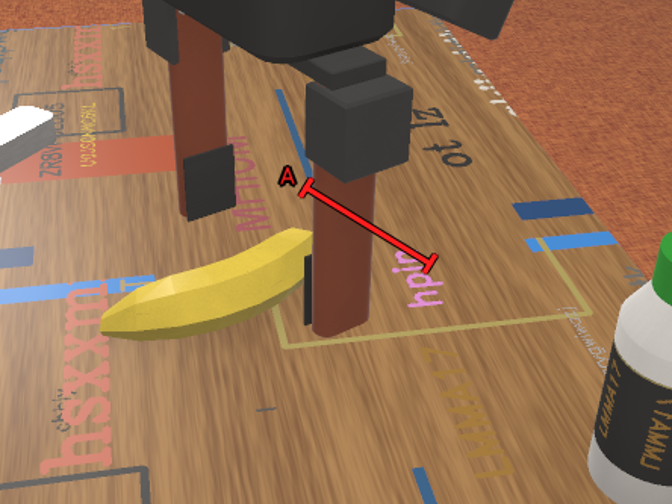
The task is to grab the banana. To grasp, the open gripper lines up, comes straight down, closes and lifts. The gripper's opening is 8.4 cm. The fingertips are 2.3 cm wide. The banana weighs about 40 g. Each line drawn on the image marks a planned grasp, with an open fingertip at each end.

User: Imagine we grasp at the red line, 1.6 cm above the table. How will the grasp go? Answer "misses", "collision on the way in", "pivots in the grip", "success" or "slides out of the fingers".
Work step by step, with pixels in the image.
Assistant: Open fingertips: [306, 187] and [429, 263]
Way in: clear.
Between the pads: nothing. They close 1.1 cm to the side of it.
Answer: misses
